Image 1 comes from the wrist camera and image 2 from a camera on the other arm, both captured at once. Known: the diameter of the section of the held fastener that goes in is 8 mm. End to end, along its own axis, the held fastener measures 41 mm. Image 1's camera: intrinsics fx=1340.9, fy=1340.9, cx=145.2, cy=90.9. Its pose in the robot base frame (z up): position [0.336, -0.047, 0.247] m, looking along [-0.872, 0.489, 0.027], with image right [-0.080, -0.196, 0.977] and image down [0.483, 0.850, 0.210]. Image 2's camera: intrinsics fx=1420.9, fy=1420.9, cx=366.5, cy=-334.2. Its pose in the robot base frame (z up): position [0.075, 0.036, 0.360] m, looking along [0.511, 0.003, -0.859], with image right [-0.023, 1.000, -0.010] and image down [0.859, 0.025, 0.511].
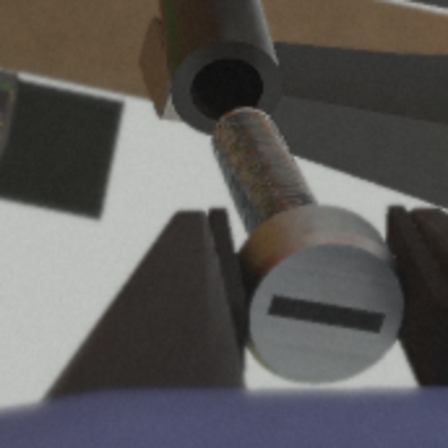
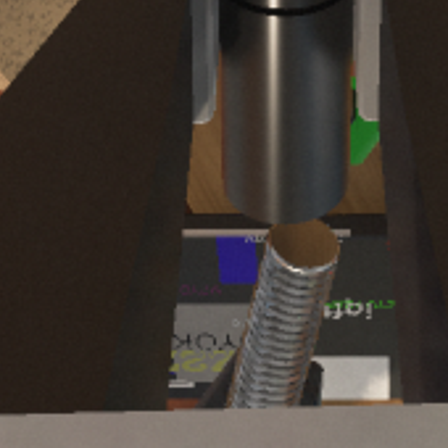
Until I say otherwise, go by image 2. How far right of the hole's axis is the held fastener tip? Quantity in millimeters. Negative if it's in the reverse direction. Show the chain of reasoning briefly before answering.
Leading end at [304, 241], hole at [285, 176]
Gap along the axis ≈ 7.0 mm
Pushed straight in, it lands at [304, 189]
Its miss has a component of 18.8 px right
Scale that way ≈ 9.65 px/mm
Offset = 18.8 / 9.65 = 1.9 mm
Answer: 1.9
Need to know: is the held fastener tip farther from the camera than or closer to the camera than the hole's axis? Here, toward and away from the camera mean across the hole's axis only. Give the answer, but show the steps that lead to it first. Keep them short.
Image 2: leading end at [304, 241], hole at [285, 176]
Image 1: leading end at [244, 138], hole at [226, 90]
Let g be the gap along the axis, d the offset away from image 2's camera, and s the offset to the right in image 2
s ≈ 2.0 mm
In image 2 it looks 6.4 mm out along the axis: 0.73 g - 0.68 d + 0.01 s = 6.4
In image 1 it looks 0.8 mm across the axis (right is positive): -0.9 d - 0.44 s = 0.8
Solving: g = 7.0 mm, d = -1.9 mm
Answer: closer
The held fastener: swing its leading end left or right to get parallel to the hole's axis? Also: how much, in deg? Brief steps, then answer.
Leading end at [304, 241]
20 mm back along its center line: [268, 378]
If it were straight, that would be at [302, 379]
The difference has a component of 34.0 px left
At about 9.07 px/mm, that's 34.0 / 9.07 = 3.7 mm
Its tail end leans asin(3.7 / 20) = 11° that way, so its leading end points right
Answer: left, 11 degrees
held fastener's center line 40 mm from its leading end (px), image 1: [324, 309]
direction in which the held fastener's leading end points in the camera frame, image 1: [-0.11, -0.34, 0.93]
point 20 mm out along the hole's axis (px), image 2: [285, 318]
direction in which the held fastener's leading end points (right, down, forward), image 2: [0.21, -0.91, -0.37]
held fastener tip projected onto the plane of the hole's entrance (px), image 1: [237, 106]
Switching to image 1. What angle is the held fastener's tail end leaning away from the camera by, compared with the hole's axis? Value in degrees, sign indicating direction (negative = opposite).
-9
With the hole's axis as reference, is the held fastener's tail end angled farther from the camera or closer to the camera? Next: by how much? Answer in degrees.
closer, 9 degrees
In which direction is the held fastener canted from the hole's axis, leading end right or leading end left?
left
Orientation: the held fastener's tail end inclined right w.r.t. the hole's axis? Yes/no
yes
